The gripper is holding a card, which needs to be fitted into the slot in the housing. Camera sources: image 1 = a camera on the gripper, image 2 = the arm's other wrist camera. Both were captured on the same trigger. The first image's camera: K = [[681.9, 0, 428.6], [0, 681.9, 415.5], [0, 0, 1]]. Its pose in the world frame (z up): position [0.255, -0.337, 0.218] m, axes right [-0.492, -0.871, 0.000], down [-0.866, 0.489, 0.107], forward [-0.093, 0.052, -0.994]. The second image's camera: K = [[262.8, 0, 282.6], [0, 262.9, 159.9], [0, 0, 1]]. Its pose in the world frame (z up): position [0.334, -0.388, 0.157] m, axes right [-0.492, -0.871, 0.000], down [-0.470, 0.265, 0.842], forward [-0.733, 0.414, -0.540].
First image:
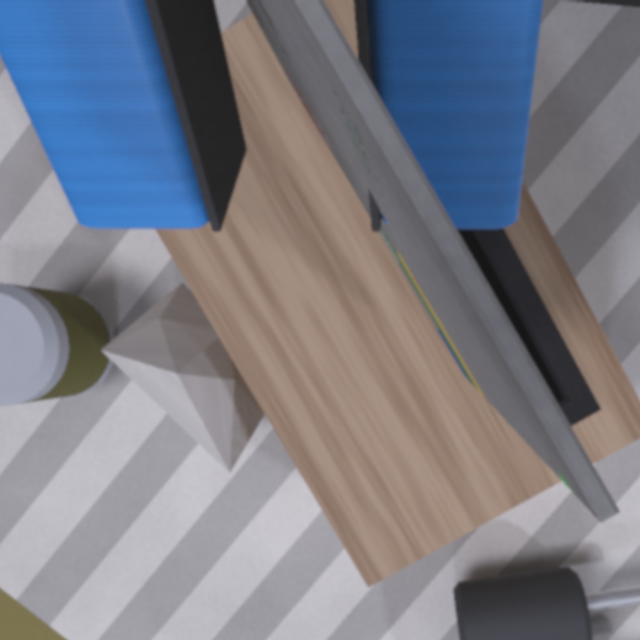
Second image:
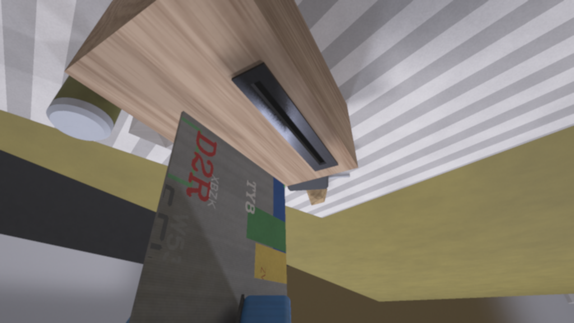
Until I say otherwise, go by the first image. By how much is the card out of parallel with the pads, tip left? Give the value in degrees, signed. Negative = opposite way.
1

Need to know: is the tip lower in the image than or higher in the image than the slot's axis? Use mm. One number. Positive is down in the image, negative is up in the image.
-4.9

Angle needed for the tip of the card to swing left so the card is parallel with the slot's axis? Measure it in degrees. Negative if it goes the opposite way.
-1

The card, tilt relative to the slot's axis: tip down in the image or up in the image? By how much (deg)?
1 deg up

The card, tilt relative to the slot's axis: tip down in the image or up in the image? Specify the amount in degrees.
1 deg up

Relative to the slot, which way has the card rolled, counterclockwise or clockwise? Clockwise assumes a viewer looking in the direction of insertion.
counterclockwise

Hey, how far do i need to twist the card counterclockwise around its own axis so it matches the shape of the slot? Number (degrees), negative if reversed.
-2

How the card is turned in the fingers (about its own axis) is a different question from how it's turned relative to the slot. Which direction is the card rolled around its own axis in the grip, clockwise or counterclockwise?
counterclockwise

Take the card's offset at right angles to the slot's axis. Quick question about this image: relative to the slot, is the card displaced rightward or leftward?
It's displaced leftward.

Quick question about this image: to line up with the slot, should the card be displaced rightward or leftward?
It should be displaced rightward.
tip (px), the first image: (381, 230)
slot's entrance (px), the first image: (488, 271)
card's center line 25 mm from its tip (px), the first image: (369, 202)
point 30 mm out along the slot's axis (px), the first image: (507, 248)
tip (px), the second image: (244, 155)
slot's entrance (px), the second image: (295, 131)
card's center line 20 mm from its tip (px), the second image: (240, 210)
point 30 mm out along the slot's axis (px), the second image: (298, 202)
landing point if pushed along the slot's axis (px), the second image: (247, 123)
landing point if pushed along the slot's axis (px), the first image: (386, 243)

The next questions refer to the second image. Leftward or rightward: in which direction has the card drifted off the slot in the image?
Leftward

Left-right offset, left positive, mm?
18.9 mm
